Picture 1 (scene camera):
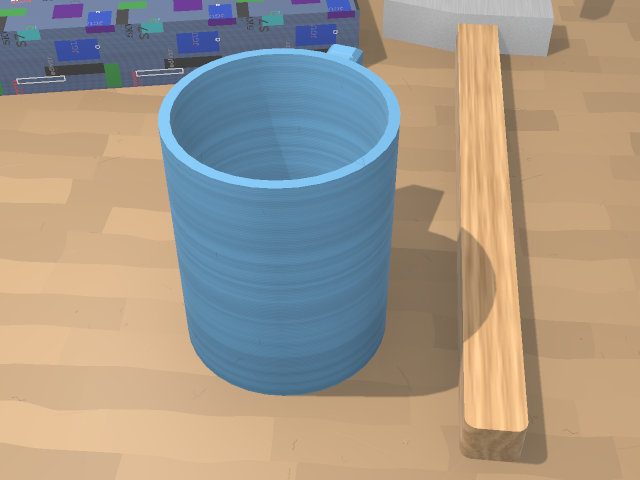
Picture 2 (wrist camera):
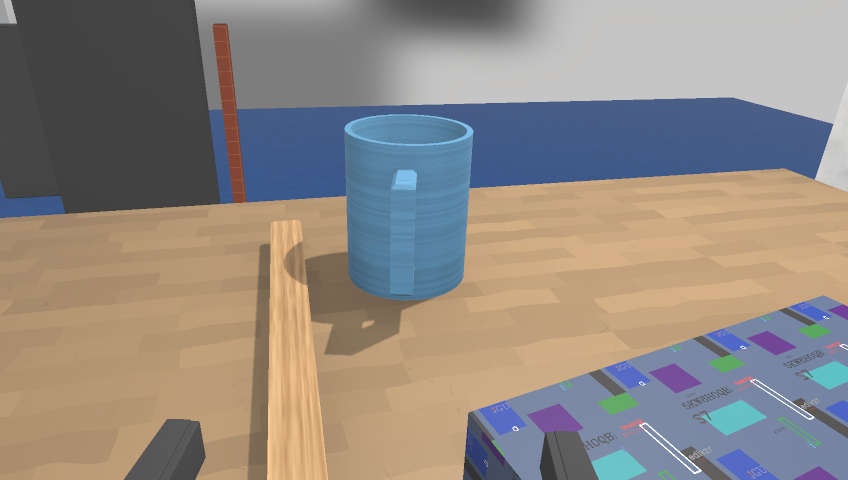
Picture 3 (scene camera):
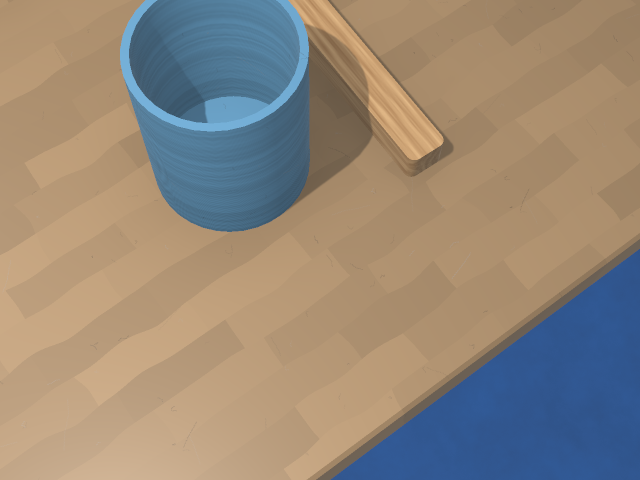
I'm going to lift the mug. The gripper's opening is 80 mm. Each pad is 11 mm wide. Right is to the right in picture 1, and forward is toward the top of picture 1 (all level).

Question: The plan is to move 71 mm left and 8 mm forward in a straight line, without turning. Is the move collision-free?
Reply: Yes
